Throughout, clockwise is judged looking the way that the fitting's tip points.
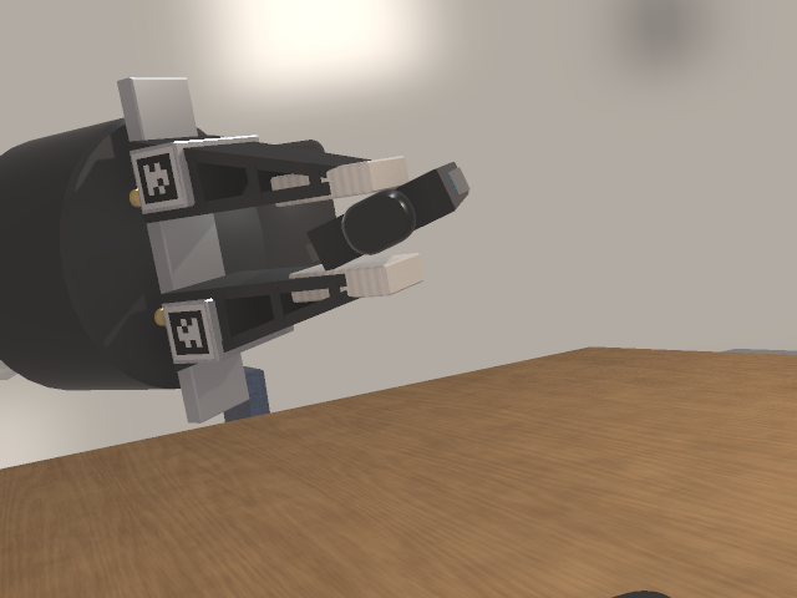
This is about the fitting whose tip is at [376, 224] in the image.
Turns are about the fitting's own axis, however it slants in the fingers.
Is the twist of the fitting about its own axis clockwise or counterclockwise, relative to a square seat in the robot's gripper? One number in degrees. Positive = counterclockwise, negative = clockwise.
-17
